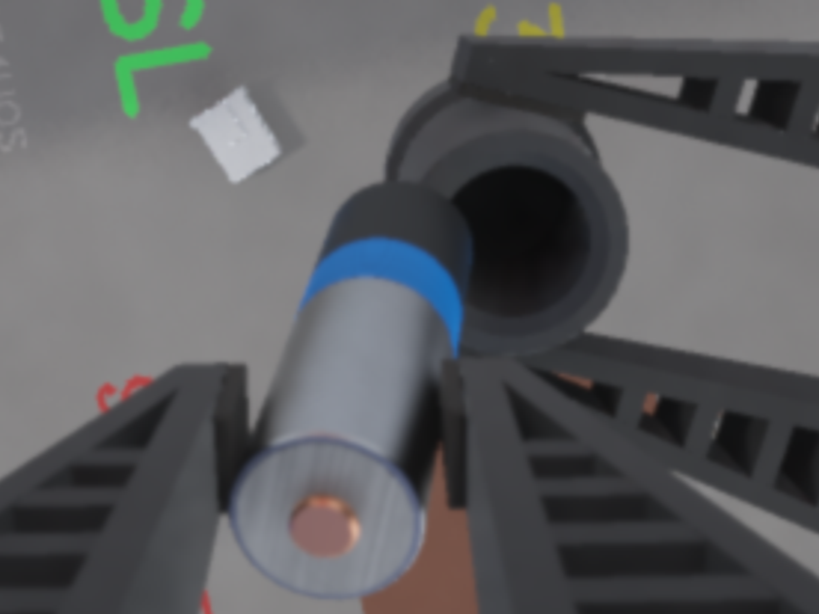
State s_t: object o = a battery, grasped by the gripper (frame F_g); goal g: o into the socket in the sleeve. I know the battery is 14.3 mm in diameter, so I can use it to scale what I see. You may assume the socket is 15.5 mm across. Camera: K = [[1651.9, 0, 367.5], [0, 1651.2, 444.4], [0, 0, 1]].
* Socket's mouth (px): (514, 245)
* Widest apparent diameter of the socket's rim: 157 px
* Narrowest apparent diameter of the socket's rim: 152 px
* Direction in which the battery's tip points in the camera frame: [0.12, -0.50, 0.86]
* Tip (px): (399, 247)
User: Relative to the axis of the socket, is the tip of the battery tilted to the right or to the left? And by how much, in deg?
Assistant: Right, 6.7°
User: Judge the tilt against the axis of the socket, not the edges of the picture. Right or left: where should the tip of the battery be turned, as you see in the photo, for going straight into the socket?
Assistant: left
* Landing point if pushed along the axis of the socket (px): (399, 242)
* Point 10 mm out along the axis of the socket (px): (523, 267)
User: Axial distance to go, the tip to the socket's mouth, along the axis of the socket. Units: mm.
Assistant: Can't tell exactly when looking along the axis: roughly 0 to 14 mm. A side view would settle it.
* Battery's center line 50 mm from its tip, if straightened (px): (407, 395)
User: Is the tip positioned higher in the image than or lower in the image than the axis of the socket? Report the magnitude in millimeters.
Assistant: 0 mm
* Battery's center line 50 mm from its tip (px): (324, 521)
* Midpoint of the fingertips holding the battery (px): (344, 406)
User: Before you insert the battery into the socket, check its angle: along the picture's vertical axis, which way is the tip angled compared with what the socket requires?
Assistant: Up
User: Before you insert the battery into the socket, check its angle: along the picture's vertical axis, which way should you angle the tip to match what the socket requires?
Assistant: Down
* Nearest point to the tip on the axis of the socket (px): (516, 250)
